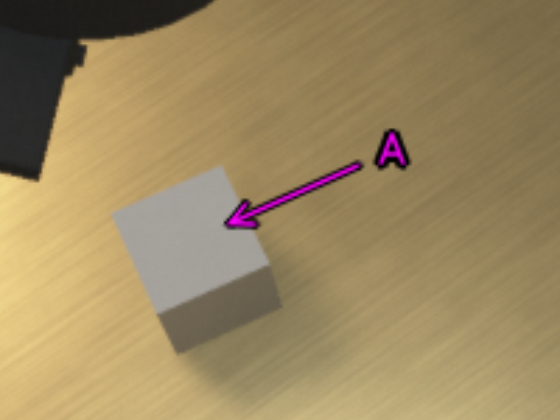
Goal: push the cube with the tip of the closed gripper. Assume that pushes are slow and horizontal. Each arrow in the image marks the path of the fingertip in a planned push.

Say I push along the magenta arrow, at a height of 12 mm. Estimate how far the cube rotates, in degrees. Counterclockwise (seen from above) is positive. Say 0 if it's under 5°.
12
